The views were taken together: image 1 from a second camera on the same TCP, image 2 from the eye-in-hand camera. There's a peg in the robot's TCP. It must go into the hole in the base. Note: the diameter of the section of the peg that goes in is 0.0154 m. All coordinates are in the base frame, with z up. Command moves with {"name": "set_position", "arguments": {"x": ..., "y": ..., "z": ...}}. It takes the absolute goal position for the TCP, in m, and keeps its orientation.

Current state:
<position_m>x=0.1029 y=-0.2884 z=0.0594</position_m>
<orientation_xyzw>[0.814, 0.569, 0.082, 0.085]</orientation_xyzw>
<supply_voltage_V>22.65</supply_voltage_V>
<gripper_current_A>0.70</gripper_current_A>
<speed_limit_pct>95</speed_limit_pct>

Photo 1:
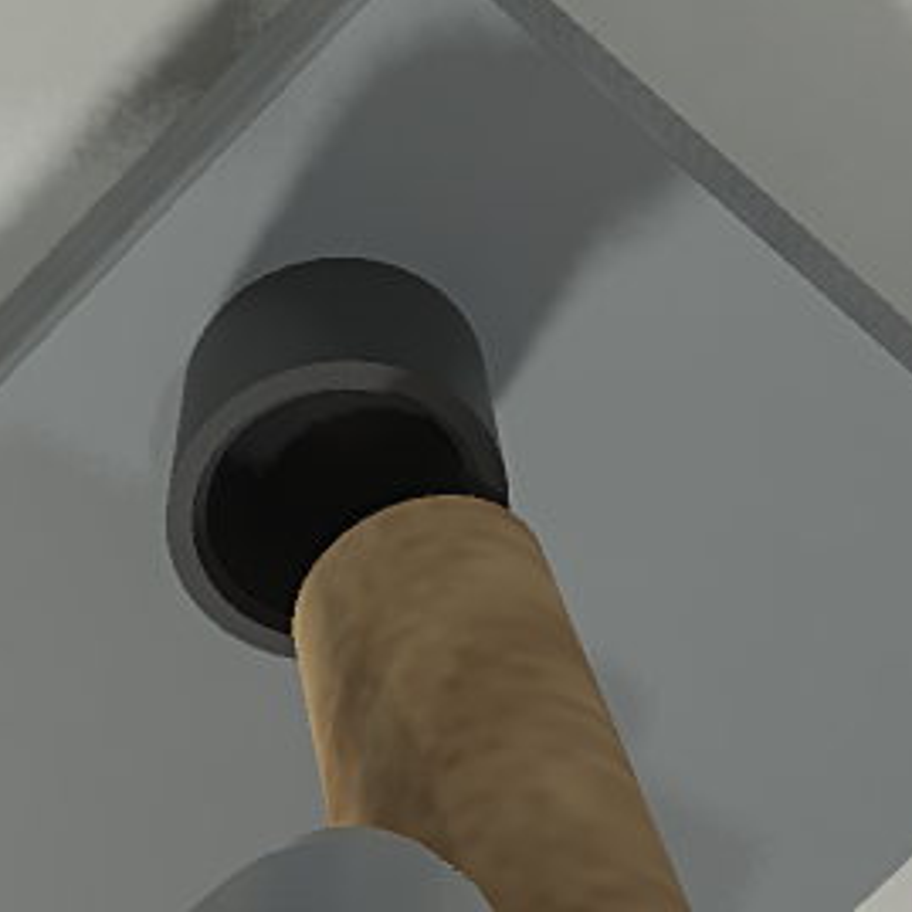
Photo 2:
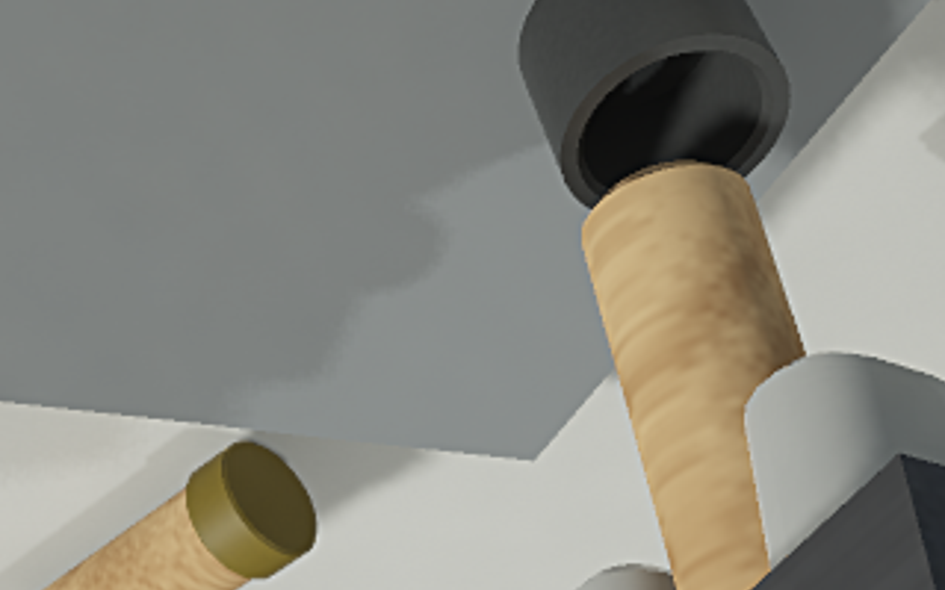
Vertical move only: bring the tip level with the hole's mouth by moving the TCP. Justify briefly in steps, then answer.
Now at x=0.1029 y=-0.2884 z=0.0594
Move by x=0.0000 y=0.0000 z=-0.0028
x: 0.1029 + 0.0000 = 0.1029
y: -0.2884 + 0.0000 = -0.2884
z: 0.0594 - 0.0028 = 0.0566
So: {"name": "set_position", "arguments": {"x": 0.1029, "y": -0.2884, "z": 0.0566}}
